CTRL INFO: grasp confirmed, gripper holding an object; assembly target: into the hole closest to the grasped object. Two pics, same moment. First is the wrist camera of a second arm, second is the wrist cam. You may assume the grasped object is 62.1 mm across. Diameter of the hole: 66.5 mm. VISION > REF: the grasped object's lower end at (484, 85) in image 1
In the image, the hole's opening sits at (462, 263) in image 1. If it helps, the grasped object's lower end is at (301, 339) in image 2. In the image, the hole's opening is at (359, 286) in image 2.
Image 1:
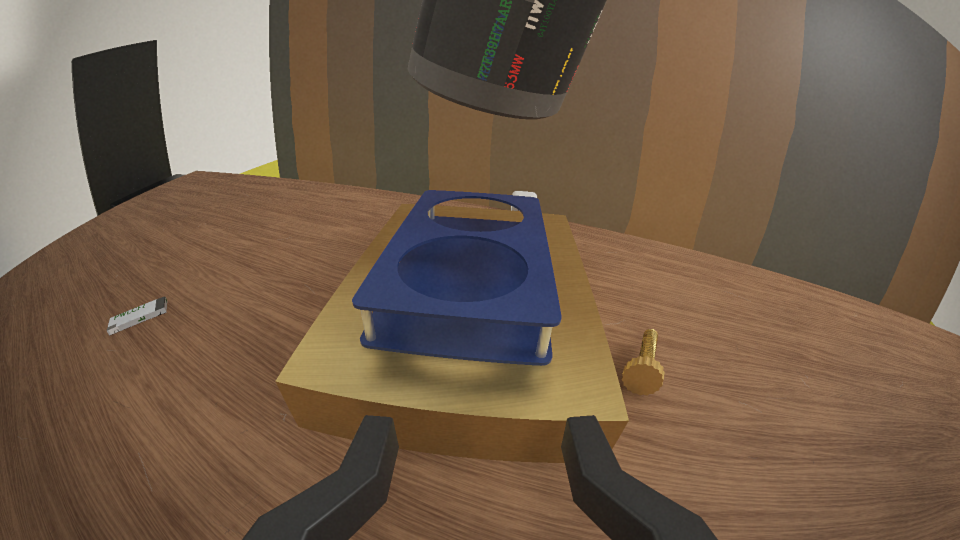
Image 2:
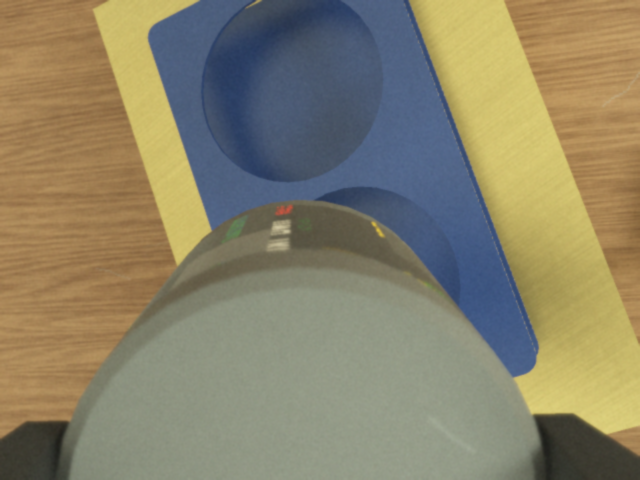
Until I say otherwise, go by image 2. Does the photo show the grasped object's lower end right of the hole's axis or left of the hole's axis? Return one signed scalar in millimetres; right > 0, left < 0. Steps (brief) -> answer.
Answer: Leading end at (301, 339), hole at (359, 286)
Gap along the axis ≈ 87.0 mm
Pushed straight in, it lands at (388, 304)
Its miss has a component of 29.1 px right
Scale that way ≈ 2.94 px/mm
Offset = 29.1 / 2.94 = 9.9 mm
Answer: 9.9

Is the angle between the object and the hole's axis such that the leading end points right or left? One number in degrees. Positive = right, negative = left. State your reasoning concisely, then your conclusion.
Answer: Leading end at (301, 339)
50 mm back along its center line: (302, 435)
If it were straight, that would be at (196, 380)
The difference has a component of 97.4 px right
At about 5.95 px/mm, that's 97.4 / 5.95 = 16.4 mm
Its back end leans asin(16.4 / 50) = 19° that way, so its leading end points left
Answer: -19

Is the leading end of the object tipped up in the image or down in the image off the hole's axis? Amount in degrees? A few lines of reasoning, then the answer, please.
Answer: Leading end at (301, 339)
50 mm back along its center line: (302, 435)
If it were straight, that would be at (196, 380)
The difference has a component of 52.1 px down in the image
At about 6.43 px/mm, that's 52.1 / 6.43 = 8.1 mm
Its back end leans asin(8.1 / 50) = 9° that way, so its leading end points up in the image
Answer: 9 degrees up

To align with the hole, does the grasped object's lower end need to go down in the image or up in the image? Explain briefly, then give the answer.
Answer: Leading end at (301, 339), hole at (359, 286)
Gap along the axis ≈ 87.0 mm
Pushed straight in, it lands at (388, 304)
Its miss has a component of 17.5 px down in the image
Scale that way ≈ 3.02 px/mm
Offset = 17.5 / 3.02 = 5.8 mm
Answer: up

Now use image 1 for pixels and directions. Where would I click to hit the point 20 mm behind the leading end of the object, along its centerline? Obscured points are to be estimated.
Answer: (499, 39)

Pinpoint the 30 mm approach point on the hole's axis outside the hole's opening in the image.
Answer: (464, 208)

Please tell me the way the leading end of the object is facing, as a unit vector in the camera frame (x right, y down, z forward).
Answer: [-0.27, 0.65, 0.71]

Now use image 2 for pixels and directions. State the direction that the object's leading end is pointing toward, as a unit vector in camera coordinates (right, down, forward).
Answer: [-0.03, -0.16, 0.99]

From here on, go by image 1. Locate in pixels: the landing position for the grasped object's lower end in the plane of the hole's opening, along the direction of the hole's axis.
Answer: (475, 273)

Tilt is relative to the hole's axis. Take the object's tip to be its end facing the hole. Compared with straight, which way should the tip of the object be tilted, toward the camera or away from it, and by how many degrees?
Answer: Toward the camera, 17°

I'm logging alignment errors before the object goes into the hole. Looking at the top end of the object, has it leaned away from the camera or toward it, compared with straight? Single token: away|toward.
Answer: toward
